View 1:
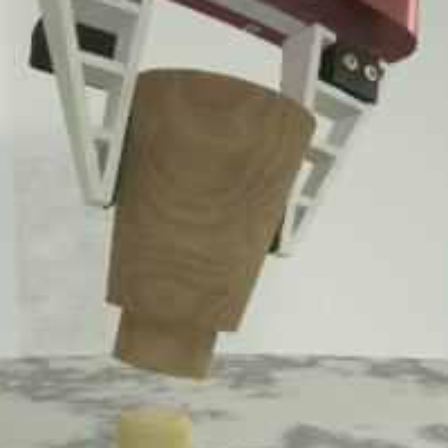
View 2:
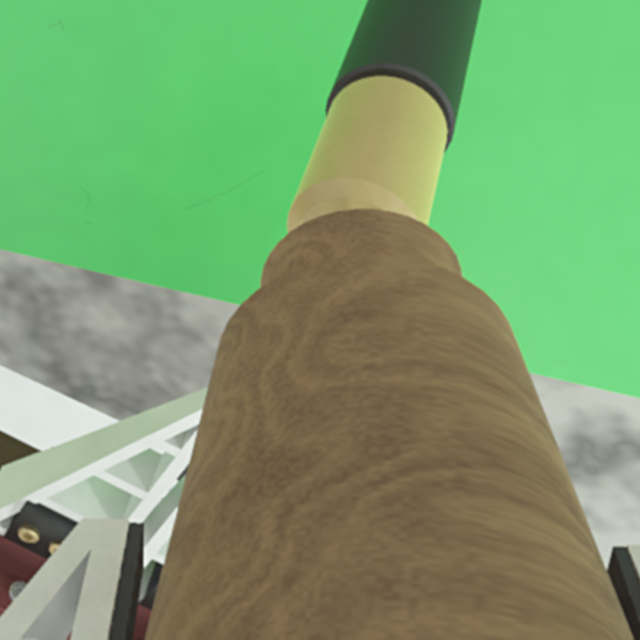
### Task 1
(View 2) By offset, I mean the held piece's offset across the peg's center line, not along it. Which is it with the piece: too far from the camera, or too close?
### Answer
Too close to the camera, 4.0 mm.

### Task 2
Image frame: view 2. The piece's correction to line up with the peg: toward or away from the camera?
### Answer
Away

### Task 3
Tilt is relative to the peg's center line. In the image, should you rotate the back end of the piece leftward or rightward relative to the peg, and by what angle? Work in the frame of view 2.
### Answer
Leftward, 13°

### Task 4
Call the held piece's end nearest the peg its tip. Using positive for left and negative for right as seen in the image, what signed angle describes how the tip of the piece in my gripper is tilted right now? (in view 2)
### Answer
13°

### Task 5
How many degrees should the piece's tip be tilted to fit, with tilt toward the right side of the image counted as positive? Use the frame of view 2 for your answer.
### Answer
13°

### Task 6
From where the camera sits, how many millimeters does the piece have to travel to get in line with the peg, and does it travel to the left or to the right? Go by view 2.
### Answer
2.7 mm, to the left
